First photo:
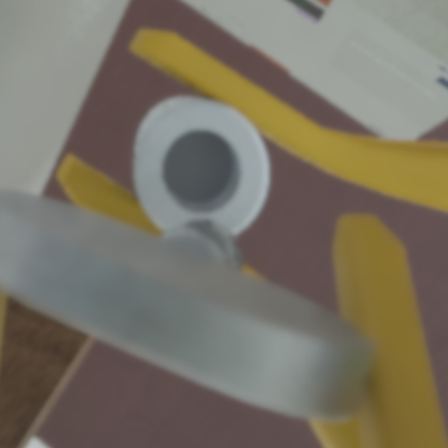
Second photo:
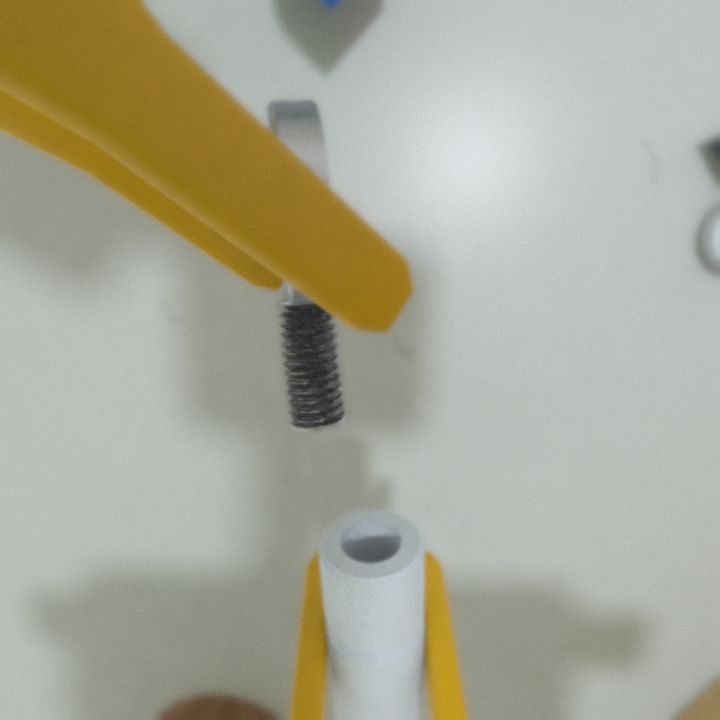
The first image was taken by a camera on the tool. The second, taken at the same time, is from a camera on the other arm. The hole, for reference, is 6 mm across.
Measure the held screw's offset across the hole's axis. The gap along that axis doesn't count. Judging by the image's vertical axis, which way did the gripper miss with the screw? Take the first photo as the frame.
Down

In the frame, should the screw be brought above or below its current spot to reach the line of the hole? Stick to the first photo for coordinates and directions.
Above

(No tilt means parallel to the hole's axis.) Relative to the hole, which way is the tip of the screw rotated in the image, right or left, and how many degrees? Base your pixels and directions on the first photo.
Right, 9 degrees

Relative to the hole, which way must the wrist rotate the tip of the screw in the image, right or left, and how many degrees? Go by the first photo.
Left, 9 degrees

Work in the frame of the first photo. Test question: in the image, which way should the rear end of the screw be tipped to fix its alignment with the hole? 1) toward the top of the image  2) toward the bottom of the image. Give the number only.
2

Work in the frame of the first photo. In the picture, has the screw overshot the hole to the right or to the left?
It has overshot to the left.

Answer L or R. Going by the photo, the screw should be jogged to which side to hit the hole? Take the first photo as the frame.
R
